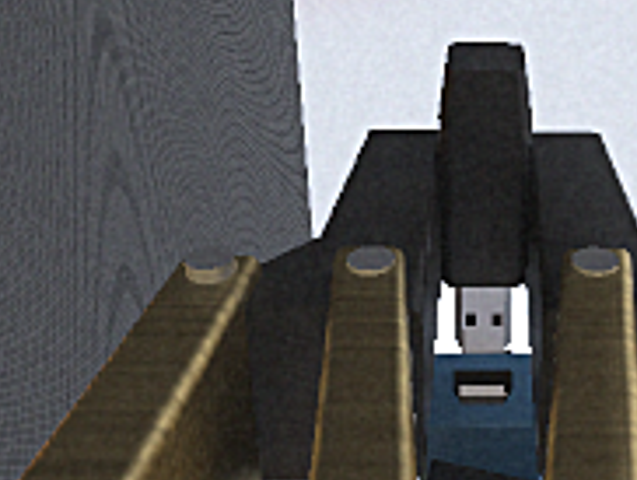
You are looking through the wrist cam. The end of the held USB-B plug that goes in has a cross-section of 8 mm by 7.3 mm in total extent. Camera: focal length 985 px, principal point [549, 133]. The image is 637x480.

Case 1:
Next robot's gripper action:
It's lined up and straight, so push it straight in.
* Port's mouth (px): [482, 386]
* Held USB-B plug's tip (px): [483, 338]
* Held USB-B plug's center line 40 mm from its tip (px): [485, 70]
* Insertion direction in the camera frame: [-0.04, 0.92, 0.40]
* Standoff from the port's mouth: 0.84 cm
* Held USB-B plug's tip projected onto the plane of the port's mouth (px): [483, 386]
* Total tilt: 0°
